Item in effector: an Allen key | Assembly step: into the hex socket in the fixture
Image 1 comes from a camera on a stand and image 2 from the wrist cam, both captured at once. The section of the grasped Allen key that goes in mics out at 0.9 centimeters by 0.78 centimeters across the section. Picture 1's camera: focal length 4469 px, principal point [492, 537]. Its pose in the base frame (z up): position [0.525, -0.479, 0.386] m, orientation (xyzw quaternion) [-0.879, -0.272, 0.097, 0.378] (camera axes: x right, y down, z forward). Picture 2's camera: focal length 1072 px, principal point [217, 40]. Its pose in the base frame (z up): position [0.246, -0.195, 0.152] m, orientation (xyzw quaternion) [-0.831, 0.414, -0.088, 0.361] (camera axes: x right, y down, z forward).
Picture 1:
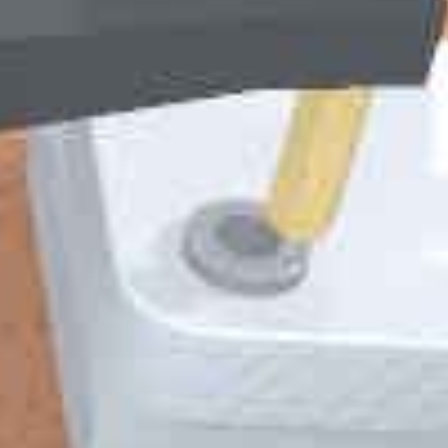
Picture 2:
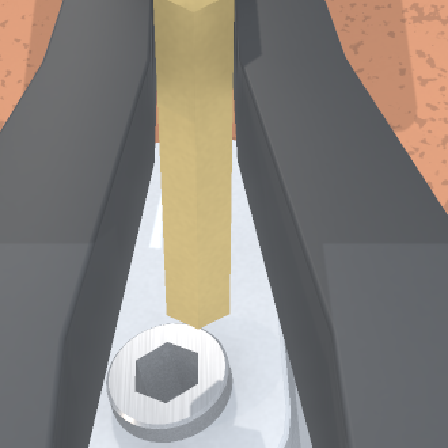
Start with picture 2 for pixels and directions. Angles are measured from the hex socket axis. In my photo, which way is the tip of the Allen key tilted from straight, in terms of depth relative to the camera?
Away from the camera
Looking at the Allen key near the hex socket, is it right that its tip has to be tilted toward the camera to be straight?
Yes
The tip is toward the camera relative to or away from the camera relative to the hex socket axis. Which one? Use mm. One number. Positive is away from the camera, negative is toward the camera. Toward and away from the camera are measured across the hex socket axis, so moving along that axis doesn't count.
+2.7
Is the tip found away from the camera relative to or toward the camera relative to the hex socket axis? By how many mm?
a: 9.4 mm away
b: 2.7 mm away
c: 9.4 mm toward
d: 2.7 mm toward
b
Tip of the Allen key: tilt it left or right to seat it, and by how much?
Right by 9°
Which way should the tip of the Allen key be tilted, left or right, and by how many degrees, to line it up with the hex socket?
Right, 9 degrees
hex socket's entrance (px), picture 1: [249, 236]
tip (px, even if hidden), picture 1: [298, 219]
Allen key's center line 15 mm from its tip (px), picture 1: [322, 137]
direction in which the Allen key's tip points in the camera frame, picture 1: [-0.23, 0.60, 0.76]
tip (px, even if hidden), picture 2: [198, 302]
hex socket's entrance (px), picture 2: [166, 371]
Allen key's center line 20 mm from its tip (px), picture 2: [196, 187]
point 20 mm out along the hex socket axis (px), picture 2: [134, 264]
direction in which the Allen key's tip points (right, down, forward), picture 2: [0.00, 0.80, 0.60]
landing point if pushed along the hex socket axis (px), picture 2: [207, 340]
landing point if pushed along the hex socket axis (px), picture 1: [286, 266]
